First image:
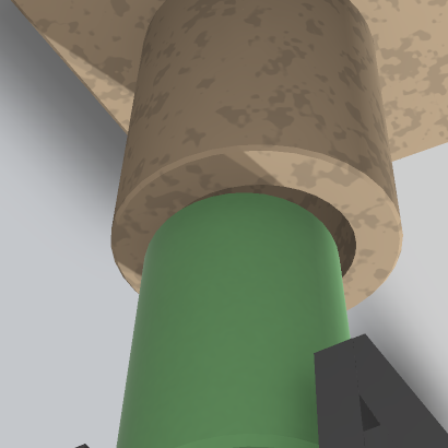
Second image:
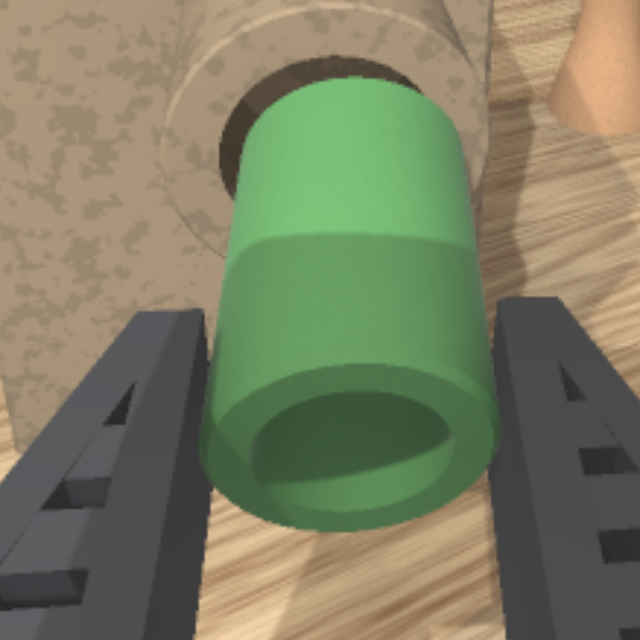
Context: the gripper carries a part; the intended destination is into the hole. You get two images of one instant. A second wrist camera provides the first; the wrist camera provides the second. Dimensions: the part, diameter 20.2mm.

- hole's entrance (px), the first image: (259, 251)
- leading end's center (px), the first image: (243, 270)
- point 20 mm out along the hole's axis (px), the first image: (258, 428)
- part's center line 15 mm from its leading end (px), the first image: (242, 383)
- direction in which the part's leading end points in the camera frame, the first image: [-0.12, -0.55, 0.83]
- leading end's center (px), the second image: (354, 165)
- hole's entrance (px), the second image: (332, 153)
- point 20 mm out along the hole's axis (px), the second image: (353, 296)
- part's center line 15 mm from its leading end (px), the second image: (353, 292)
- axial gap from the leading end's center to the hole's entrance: 0.20 cm
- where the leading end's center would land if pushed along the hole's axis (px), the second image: (352, 154)
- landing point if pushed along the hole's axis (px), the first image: (243, 255)

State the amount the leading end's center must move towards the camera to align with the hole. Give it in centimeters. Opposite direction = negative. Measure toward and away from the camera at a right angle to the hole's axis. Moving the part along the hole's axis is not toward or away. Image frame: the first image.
0.07

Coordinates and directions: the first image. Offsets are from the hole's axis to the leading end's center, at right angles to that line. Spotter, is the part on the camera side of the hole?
No

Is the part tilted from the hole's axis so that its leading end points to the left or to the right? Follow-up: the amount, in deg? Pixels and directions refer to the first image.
left, 1°

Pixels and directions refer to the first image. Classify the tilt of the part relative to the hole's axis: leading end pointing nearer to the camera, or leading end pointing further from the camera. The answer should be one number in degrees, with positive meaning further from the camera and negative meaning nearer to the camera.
10

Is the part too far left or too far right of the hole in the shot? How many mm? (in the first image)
Left, 1.7 mm

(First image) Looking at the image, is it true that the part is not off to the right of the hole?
Yes

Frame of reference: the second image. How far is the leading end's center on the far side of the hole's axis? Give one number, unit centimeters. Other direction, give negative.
0.04

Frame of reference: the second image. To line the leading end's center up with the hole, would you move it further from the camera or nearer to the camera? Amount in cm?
nearer, 0.04 cm
